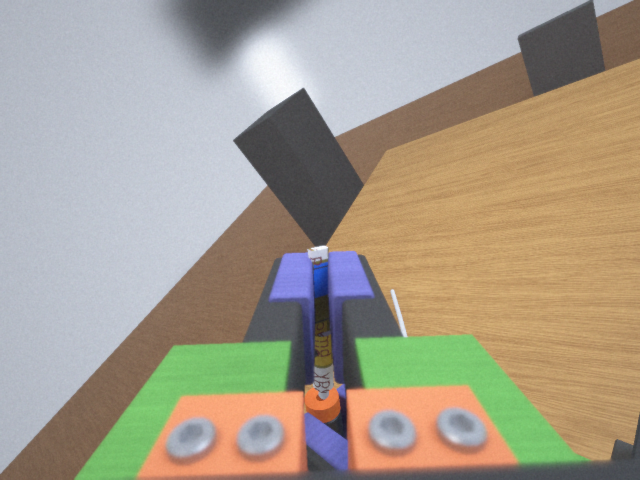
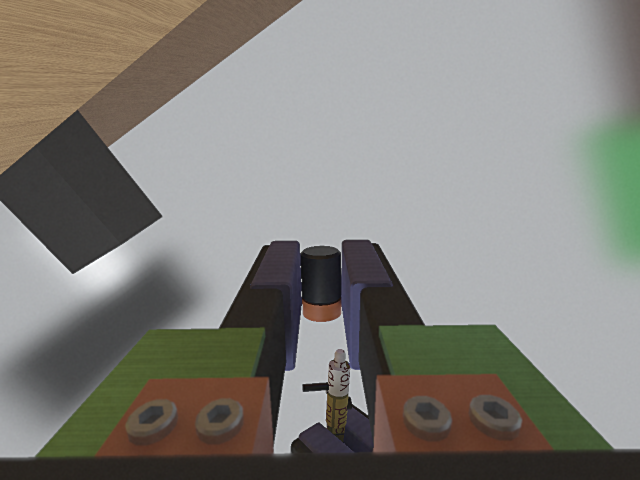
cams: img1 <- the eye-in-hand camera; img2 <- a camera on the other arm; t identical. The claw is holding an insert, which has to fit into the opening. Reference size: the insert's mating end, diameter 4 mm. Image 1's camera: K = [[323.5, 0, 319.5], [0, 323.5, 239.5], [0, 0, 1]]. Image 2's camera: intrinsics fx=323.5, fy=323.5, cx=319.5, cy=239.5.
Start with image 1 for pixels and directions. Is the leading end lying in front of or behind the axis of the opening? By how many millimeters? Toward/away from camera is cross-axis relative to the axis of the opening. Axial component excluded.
11.7 mm in front
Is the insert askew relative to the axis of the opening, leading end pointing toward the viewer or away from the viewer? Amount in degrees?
1 degree away
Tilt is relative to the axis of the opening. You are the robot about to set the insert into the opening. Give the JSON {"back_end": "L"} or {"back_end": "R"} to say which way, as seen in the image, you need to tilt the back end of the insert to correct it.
{"back_end": "L"}
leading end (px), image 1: (323, 396)
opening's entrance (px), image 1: (321, 396)
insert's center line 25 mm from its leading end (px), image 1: (321, 337)
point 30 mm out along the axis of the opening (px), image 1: (311, 333)
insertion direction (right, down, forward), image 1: [0.13, 0.96, 0.25]
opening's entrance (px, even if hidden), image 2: (322, 312)
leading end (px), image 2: (340, 351)
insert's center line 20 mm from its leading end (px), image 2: (337, 402)
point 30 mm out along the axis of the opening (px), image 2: (323, 381)
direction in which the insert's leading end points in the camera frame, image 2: [0.05, -0.98, -0.18]
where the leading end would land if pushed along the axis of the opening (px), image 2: (340, 325)
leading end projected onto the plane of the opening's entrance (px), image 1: (327, 417)
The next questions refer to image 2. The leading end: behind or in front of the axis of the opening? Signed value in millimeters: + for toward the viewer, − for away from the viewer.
9.8
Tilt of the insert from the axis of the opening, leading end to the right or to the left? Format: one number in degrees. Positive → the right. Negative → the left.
4
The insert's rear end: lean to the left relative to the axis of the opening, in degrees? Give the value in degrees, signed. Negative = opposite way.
4
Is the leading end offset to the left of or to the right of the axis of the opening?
right
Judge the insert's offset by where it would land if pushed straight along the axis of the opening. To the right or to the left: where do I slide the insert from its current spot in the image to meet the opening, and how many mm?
To the left, 6.4 mm
